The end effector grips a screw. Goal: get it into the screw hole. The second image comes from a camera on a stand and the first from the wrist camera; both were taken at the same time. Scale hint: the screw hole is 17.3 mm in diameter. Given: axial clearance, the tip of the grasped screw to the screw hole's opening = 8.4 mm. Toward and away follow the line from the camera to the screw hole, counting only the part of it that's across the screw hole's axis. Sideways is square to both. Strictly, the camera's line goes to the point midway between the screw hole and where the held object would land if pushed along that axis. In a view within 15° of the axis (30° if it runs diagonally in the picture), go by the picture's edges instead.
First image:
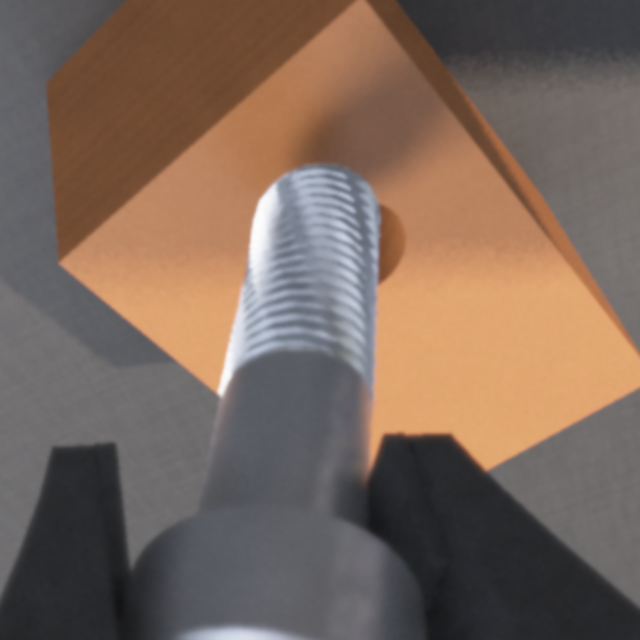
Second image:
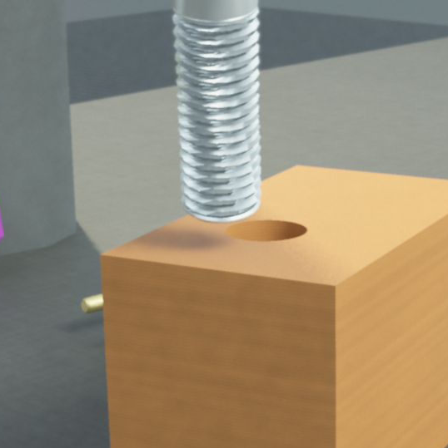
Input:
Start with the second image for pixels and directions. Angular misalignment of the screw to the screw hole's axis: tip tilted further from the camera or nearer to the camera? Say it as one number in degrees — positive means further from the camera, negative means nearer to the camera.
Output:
+16.3
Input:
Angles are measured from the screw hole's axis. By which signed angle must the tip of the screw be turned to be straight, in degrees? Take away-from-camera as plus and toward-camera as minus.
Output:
-16.3°
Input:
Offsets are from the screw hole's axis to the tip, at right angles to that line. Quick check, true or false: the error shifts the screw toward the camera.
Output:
True
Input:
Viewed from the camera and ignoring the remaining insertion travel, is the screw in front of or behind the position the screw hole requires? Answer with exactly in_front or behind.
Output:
in_front
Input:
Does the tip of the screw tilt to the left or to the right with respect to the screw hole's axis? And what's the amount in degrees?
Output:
0.0 deg
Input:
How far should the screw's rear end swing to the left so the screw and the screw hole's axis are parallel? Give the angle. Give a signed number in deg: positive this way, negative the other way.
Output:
0.0
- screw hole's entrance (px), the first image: (344, 253)
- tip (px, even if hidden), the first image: (317, 217)
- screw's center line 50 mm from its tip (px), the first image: (288, 455)
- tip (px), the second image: (221, 205)
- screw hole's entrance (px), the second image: (266, 230)
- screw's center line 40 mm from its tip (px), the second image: (215, 17)
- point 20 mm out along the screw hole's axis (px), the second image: (264, 135)
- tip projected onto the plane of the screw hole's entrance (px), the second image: (222, 245)
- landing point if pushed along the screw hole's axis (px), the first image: (305, 183)
